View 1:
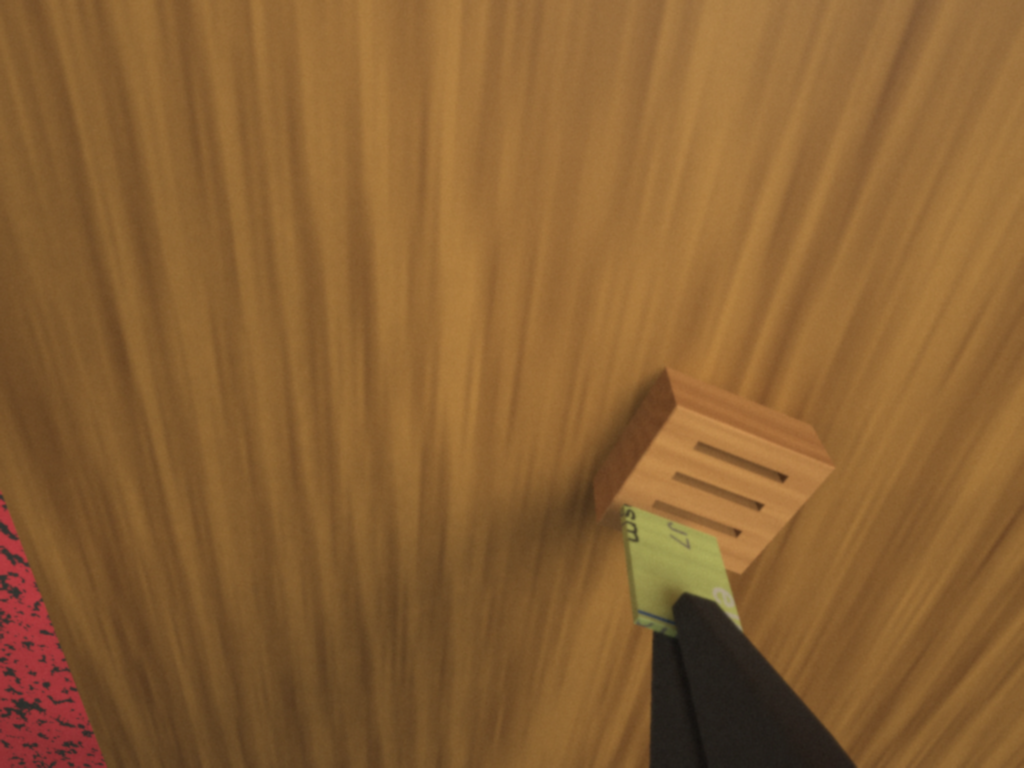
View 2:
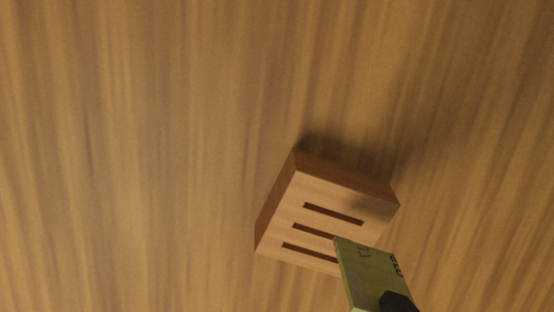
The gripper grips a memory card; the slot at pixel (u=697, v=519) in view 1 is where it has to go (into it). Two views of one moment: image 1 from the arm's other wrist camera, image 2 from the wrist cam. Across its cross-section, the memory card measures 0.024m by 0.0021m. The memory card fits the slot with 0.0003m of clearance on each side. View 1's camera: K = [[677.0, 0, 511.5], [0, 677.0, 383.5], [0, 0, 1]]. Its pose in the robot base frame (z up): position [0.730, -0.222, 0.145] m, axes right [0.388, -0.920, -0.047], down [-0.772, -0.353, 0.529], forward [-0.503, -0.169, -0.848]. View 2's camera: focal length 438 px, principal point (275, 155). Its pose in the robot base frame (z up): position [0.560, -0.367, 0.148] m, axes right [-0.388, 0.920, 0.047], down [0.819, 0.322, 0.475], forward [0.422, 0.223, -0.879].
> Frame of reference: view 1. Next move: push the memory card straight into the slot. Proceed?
Not yet. Shift the memory card 7 mm right and 10 mm away from the camera. Then guide it straight in.
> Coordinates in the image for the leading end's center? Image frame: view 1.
(668, 522)
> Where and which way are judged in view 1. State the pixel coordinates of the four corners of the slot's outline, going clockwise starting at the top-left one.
(656, 499), (742, 531), (736, 538), (650, 506)
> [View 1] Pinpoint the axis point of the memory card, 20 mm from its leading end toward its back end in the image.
(682, 590)
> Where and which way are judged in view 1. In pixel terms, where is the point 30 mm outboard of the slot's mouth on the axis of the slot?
(723, 618)
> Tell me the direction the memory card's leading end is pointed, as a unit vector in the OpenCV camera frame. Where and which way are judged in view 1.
[0.05, -0.52, 0.85]
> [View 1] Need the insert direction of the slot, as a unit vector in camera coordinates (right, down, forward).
[0.05, -0.53, 0.85]
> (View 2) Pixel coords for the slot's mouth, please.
(334, 214)
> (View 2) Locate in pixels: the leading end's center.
(363, 246)
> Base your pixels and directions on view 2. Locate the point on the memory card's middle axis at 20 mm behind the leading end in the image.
(377, 288)
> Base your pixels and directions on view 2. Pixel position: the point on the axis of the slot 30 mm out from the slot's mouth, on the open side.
(350, 272)
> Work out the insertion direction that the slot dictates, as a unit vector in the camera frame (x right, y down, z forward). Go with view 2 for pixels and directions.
[-0.05, -0.47, 0.88]
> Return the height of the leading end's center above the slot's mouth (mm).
10 mm
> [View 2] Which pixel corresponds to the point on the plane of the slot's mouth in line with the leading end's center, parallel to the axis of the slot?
(357, 229)
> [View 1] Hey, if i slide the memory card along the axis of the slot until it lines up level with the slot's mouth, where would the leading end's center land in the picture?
(662, 494)
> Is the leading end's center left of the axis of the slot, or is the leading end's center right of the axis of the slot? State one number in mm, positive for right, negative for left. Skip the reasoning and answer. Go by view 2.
7
